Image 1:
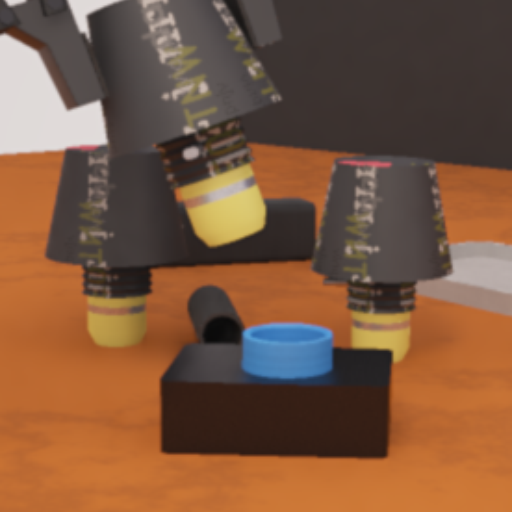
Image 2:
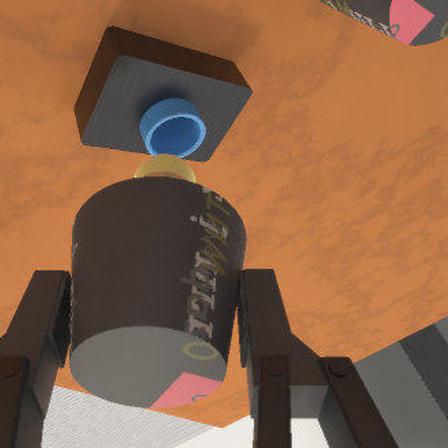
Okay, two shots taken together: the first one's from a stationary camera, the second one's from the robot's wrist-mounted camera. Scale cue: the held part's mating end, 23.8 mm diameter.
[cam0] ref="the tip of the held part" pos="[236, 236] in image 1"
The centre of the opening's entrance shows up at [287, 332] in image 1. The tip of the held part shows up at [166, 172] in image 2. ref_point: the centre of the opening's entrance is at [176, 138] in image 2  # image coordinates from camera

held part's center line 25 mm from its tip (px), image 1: [209, 163]
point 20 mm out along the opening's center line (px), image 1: [288, 272]
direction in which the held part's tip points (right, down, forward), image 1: [0.32, 0.93, 0.17]
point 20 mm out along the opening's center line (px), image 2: [189, 168]
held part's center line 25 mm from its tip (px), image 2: [162, 217]
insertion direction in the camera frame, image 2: [-0.31, -0.69, 0.65]
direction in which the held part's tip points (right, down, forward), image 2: [0.00, -0.60, 0.80]
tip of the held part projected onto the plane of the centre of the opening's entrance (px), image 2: [147, 123]
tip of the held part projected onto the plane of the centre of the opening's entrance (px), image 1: [236, 327]

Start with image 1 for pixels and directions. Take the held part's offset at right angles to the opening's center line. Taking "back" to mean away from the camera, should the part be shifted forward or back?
forward

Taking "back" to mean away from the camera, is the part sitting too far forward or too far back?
too far back

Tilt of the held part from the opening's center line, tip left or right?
right

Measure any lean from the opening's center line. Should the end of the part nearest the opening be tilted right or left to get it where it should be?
left
